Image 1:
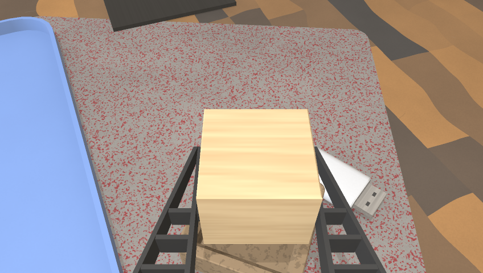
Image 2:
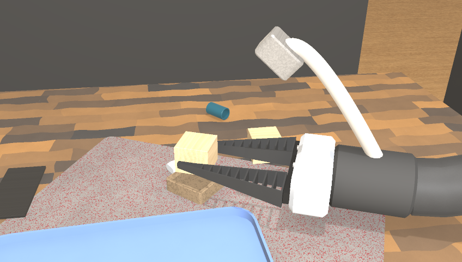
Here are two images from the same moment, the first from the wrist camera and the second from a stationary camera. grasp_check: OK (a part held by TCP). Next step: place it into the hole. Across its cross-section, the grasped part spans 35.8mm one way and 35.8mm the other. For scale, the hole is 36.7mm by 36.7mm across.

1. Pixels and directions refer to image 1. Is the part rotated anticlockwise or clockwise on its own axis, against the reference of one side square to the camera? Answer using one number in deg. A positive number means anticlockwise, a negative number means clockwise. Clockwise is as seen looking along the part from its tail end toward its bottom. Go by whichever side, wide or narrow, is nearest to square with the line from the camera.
4
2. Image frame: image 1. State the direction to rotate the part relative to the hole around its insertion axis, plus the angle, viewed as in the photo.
clockwise, 20°
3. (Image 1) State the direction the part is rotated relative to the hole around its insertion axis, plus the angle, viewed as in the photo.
counterclockwise, 20°
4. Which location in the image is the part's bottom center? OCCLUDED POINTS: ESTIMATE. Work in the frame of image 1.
[255, 199]
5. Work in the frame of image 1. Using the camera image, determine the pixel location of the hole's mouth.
[254, 214]
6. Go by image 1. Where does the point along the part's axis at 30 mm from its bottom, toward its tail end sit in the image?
[257, 149]
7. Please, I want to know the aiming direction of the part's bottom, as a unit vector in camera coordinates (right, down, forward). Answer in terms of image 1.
[0.00, 0.65, 0.76]
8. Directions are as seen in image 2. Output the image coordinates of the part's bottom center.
[197, 165]
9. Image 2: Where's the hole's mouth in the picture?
[196, 175]
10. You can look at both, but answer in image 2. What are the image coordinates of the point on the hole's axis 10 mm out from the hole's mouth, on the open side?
[196, 167]
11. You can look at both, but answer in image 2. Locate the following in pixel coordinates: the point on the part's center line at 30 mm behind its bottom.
[196, 141]
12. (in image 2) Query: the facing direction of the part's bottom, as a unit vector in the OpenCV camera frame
[-0.01, 0.88, 0.47]
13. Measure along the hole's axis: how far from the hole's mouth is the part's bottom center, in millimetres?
13.0 mm
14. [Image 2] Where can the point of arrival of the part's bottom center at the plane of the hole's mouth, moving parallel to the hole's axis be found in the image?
[197, 175]
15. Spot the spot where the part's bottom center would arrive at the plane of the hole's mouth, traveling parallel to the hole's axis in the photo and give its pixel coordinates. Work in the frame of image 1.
[254, 216]
